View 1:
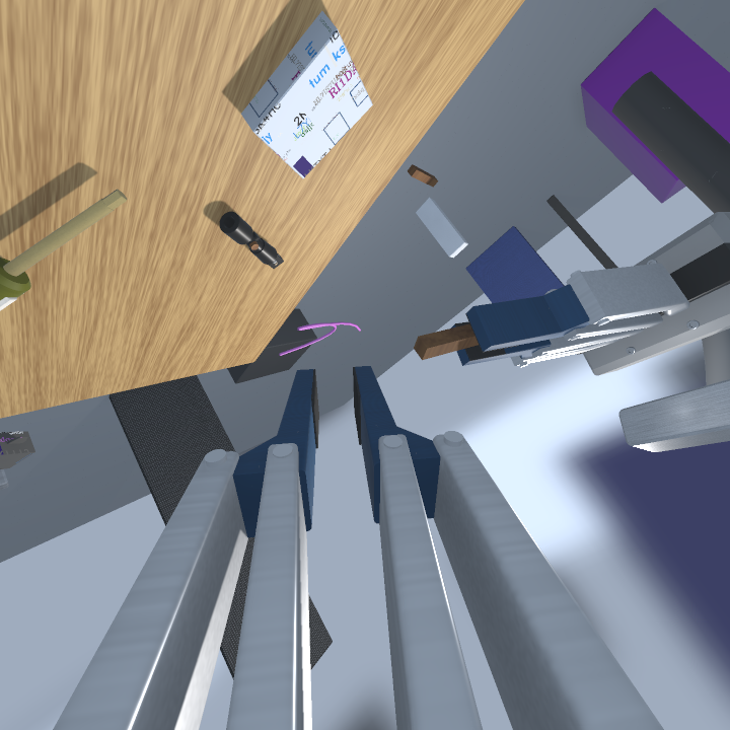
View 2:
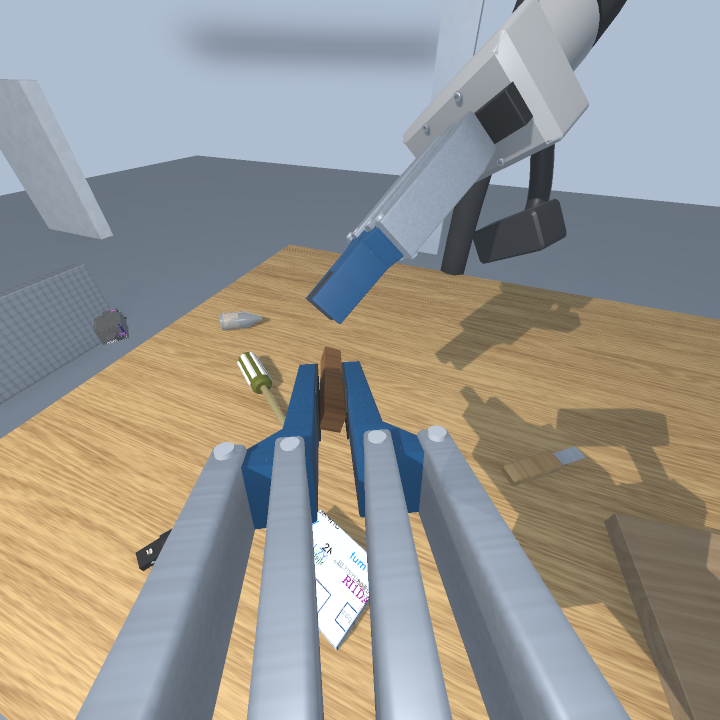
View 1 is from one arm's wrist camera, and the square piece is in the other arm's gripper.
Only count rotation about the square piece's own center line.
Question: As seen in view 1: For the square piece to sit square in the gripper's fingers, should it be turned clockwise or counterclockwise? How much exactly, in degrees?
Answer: 18° clockwise
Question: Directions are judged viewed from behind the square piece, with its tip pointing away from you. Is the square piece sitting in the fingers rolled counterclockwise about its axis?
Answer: no
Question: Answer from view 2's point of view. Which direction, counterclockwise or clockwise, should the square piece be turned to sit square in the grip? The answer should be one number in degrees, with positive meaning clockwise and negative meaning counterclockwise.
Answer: -18
